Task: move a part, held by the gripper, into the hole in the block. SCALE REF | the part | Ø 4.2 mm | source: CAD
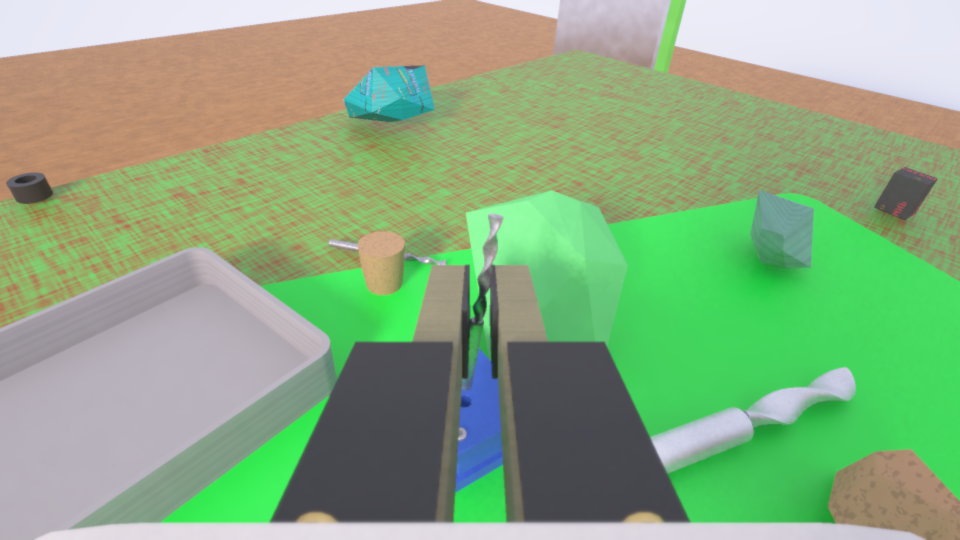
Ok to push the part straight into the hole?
No. Swing the part's tail end 5° left, pivoting on its leading end. Then slide it straight in.
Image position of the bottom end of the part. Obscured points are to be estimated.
(465, 386)
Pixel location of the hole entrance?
(464, 401)
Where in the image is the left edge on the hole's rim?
(457, 400)
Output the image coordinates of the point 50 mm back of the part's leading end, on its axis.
(487, 264)
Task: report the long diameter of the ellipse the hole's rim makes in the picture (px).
15 px
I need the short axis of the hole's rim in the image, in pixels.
12 px
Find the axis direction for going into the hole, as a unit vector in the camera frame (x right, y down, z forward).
[-0.05, 0.80, 0.60]
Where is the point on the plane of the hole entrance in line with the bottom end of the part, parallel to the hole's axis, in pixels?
(465, 400)
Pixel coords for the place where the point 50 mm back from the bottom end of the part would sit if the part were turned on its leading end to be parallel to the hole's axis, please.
(471, 265)
